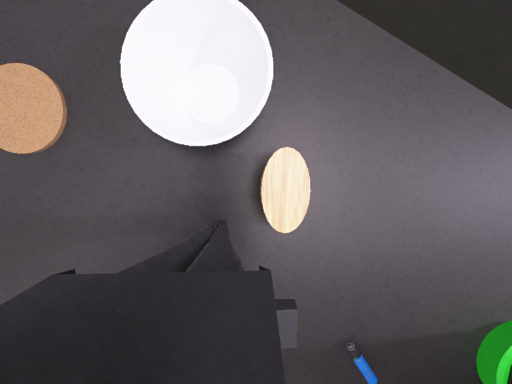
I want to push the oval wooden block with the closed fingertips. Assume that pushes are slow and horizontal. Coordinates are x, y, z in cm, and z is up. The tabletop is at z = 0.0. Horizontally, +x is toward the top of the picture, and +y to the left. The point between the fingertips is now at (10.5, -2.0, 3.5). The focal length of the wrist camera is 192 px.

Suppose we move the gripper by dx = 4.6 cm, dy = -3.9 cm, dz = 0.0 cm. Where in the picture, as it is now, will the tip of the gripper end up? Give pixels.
(268, 174)

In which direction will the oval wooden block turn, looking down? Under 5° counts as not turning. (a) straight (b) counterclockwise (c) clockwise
c
